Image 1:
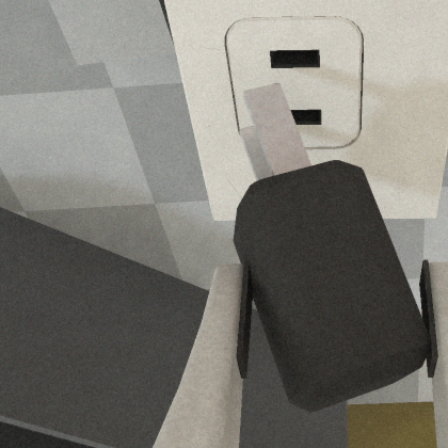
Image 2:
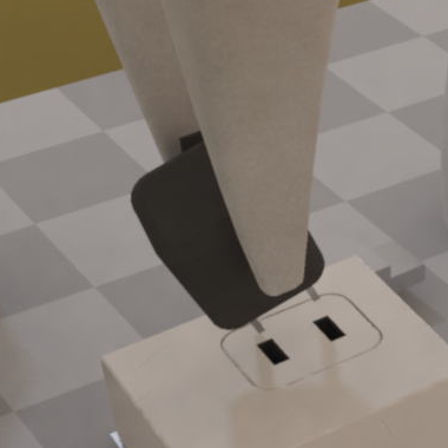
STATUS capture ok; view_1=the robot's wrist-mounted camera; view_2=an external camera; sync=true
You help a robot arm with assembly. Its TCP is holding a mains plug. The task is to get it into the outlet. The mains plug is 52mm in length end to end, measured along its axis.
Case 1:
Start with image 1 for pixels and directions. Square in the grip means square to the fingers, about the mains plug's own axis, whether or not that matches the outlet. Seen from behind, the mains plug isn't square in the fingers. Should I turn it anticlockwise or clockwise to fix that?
anticlockwise

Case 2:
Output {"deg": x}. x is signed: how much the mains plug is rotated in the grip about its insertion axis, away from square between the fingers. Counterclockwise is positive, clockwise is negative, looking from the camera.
{"deg": -11}

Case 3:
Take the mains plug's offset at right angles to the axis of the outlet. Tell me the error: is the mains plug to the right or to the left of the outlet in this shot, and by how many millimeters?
To the left, 7 millimeters

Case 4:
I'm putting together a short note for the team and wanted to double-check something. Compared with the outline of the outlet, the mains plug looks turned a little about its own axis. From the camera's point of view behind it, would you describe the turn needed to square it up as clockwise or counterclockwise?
Counterclockwise

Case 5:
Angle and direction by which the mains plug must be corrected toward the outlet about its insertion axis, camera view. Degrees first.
7° counterclockwise

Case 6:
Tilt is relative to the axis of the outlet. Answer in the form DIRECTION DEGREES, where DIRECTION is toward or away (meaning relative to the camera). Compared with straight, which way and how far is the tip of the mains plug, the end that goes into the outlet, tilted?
toward 21

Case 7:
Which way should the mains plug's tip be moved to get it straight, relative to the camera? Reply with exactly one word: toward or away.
away

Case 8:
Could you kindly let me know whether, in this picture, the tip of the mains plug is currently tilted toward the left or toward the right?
The tip is tilted toward the left.

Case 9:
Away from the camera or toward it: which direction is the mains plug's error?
Away from the camera.

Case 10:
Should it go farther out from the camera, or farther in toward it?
Farther in toward the camera, 1 mm.
